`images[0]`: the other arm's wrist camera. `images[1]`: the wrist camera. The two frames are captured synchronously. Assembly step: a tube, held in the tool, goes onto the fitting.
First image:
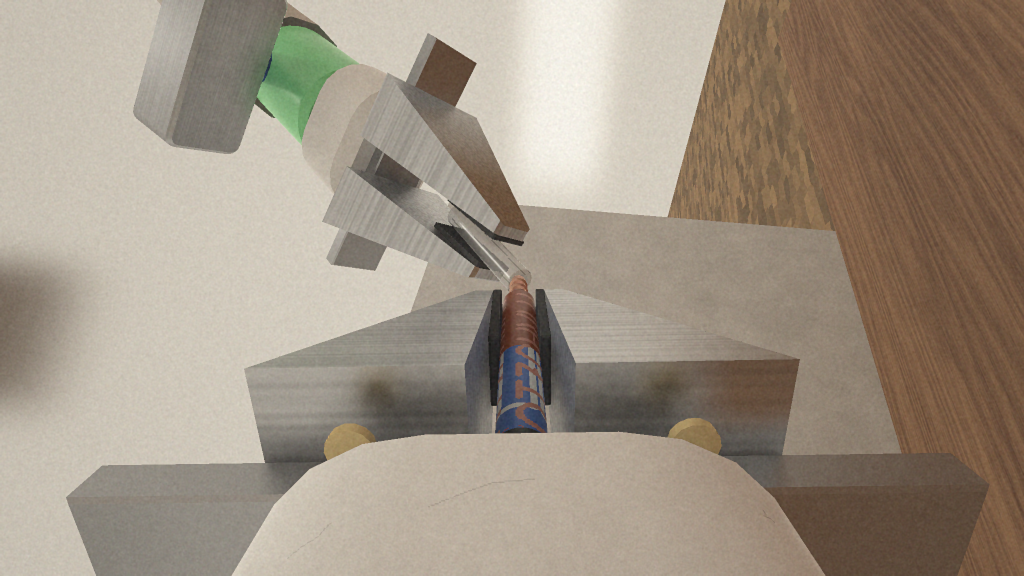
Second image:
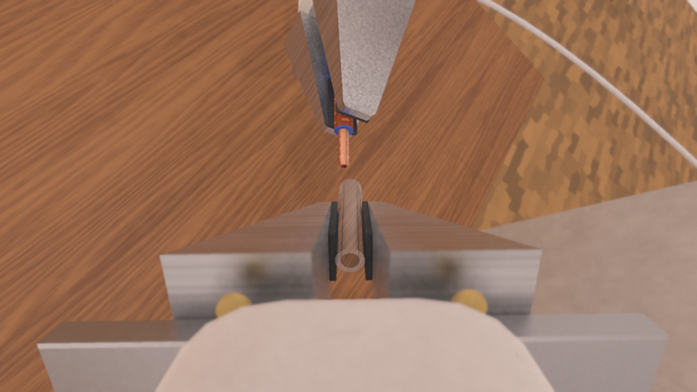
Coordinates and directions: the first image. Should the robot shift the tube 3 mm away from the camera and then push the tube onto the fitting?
No. That move goes the wrong way. Swing the tube's tail end 29 degrees right and 20 degrees away from the camera, pivoting on its leading end. Shift the tube 3 mm towards the camera. Then guide it straight on.
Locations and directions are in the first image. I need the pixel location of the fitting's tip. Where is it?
x=518, y=281
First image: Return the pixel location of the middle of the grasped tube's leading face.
x=519, y=282
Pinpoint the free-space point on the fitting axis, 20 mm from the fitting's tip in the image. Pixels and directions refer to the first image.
x=518, y=260
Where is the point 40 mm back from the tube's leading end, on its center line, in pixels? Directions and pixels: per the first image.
x=462, y=219
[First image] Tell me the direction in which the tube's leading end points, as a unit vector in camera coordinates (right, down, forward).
[0.49, 0.55, -0.68]
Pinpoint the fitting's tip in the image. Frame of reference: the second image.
x=343, y=166
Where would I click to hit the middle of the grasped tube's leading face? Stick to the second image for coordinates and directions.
x=350, y=188
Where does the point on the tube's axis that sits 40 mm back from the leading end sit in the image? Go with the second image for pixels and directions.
x=350, y=253
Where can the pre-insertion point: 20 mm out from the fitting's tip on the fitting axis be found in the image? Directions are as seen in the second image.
x=344, y=213
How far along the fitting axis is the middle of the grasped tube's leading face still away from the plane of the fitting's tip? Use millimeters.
9 mm
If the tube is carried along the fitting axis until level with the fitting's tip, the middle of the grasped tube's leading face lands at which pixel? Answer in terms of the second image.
x=350, y=168
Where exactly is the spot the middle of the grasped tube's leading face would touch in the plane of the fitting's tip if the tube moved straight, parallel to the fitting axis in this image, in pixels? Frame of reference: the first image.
x=520, y=292
